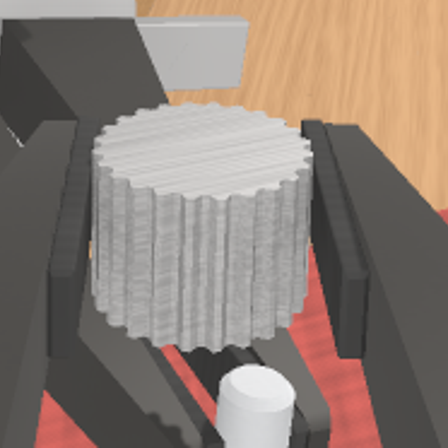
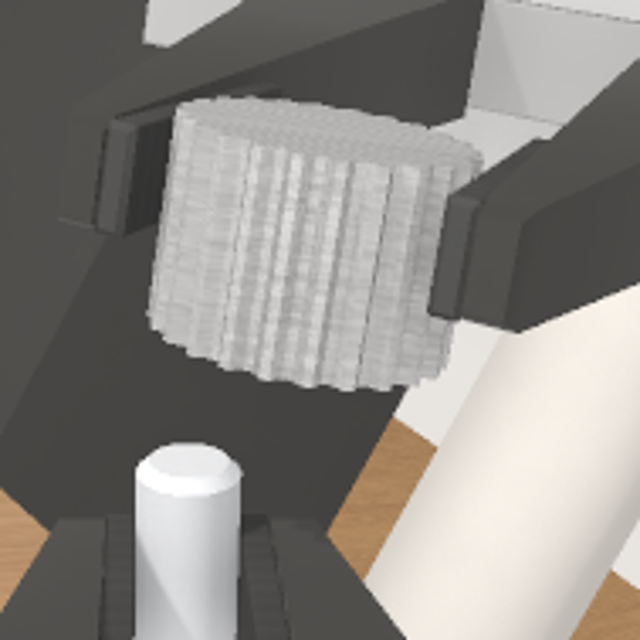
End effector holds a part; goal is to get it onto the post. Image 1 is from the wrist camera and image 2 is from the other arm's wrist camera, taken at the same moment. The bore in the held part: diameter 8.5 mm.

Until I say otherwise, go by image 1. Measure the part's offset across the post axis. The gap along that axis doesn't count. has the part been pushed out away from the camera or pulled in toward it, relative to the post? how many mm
pulled in toward the camera, 3 mm

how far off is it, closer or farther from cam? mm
closer, 3 mm

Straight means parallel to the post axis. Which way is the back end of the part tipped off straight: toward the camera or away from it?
The back end is tipped toward the camera.

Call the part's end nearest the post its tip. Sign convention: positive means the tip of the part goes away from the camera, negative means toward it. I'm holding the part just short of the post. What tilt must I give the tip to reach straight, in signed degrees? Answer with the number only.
-5.5
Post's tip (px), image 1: (258, 381)
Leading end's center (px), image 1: (199, 285)
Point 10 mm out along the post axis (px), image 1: (269, 294)
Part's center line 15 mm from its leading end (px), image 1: (203, 153)
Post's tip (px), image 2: (189, 460)
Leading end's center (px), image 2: (297, 335)
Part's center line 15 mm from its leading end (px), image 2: (328, 141)
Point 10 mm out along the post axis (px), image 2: (191, 339)
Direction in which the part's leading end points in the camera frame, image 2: [-0.14, 0.97, 0.20]
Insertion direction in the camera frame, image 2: [-0.03, 0.97, 0.24]
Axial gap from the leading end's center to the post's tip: 11 mm
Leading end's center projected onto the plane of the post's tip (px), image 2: (291, 471)
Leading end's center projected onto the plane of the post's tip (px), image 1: (187, 384)

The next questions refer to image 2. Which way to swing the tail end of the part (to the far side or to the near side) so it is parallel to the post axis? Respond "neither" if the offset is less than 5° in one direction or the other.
neither
